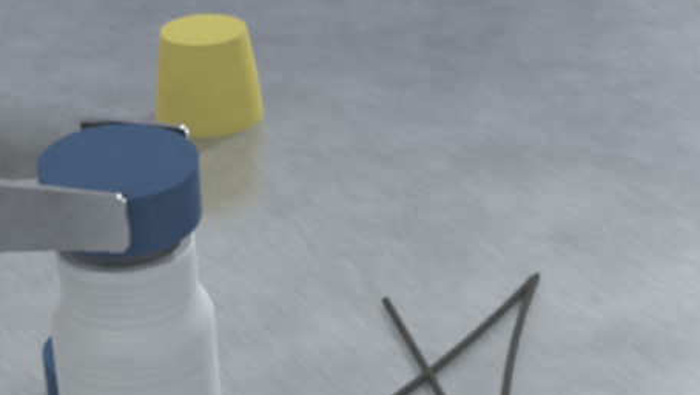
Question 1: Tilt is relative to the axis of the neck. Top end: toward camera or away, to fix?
away
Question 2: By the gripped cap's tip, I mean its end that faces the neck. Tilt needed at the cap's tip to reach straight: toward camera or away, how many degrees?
Toward, 3°
